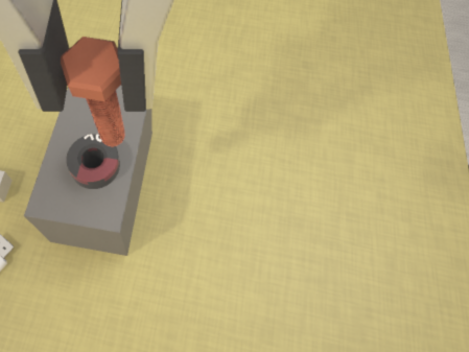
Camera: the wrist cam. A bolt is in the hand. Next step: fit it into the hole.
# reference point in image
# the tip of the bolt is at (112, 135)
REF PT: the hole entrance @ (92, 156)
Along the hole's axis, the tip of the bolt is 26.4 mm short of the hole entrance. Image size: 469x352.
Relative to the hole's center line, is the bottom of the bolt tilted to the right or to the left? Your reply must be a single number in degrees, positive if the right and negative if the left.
2.0

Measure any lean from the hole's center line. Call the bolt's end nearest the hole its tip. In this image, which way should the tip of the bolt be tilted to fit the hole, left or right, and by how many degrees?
Left, 2.0 degrees

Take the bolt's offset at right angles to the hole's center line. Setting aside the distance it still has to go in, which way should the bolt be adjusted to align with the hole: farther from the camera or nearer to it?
Farther

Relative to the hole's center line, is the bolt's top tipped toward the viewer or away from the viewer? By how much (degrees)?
7.4° toward

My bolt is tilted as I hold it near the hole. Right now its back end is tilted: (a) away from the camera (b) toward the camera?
b

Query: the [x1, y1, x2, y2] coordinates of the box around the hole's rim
[80, 146, 103, 167]

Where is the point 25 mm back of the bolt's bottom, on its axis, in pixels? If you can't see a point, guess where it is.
(107, 115)

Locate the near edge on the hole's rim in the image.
(94, 167)

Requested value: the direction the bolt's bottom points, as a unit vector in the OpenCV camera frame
[-0.01, 0.38, 0.93]

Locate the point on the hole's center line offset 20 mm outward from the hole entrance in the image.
(86, 140)

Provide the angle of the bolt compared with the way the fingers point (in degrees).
12.7

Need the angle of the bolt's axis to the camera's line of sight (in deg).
20.6

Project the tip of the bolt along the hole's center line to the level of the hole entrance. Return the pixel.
(117, 158)
